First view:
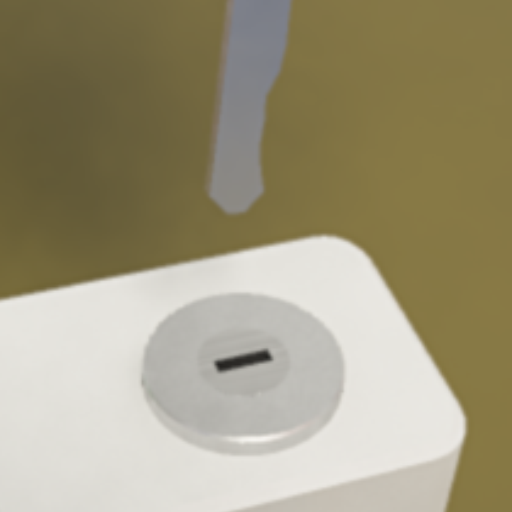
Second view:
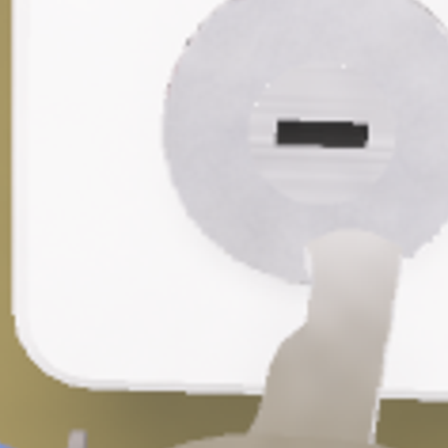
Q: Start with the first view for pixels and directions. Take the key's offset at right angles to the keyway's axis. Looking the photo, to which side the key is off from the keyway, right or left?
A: Left
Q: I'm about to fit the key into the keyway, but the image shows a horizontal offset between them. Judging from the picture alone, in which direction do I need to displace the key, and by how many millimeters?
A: Right, 2.3 mm.
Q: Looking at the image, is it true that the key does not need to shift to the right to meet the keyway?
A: No
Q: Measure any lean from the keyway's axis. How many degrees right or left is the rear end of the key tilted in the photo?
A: 5.1° right.
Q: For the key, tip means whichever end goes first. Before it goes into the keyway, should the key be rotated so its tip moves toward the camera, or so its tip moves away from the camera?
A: It should be rotated so its tip moves away from the camera.
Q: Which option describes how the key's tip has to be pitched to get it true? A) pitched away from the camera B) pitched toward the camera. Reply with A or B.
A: A
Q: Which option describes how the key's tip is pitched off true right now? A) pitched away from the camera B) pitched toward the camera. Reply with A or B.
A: B
